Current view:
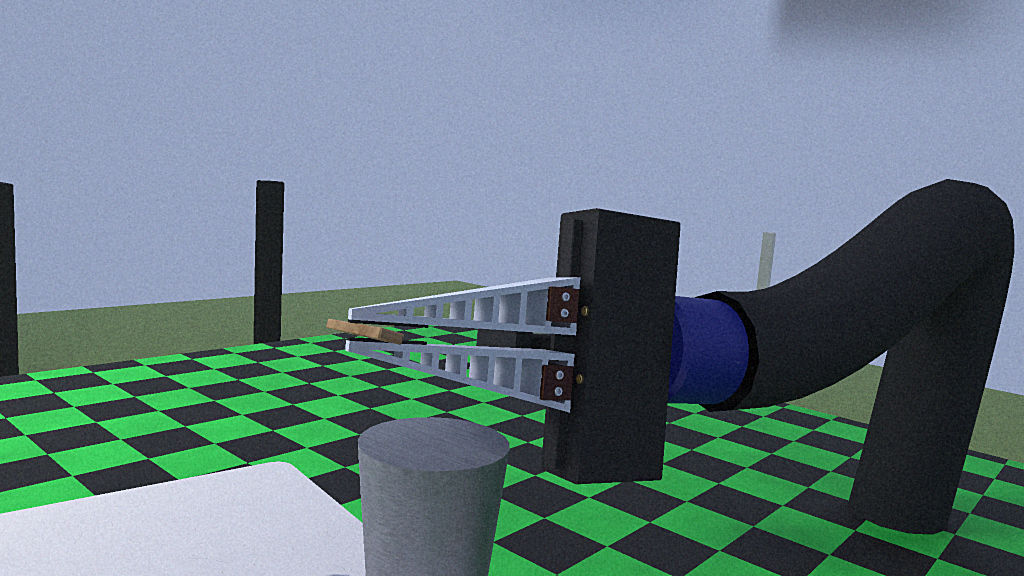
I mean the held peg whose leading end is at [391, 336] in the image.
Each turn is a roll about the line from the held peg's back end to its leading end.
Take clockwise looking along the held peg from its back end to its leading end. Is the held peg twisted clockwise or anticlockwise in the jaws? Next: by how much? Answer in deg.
12° anticlockwise
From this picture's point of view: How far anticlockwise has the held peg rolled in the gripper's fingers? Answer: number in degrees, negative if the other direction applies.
-12
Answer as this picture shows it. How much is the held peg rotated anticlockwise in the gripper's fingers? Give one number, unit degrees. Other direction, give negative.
-12
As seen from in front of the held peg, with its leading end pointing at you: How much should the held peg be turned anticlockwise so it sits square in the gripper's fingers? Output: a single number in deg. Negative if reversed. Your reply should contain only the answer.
+12
